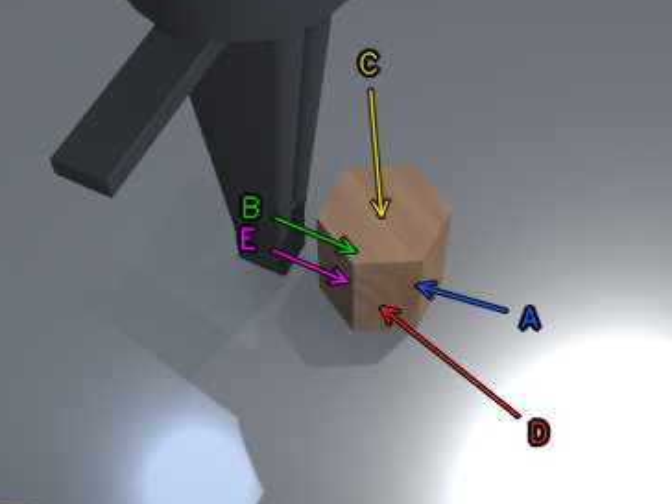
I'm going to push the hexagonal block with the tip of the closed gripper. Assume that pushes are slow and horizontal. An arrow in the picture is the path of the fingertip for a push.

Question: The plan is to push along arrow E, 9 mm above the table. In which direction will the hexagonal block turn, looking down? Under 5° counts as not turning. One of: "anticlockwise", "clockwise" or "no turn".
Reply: anticlockwise

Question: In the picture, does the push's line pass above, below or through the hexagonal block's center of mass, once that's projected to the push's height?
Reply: Below it

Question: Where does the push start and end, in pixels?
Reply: From [272, 250] to [346, 281]
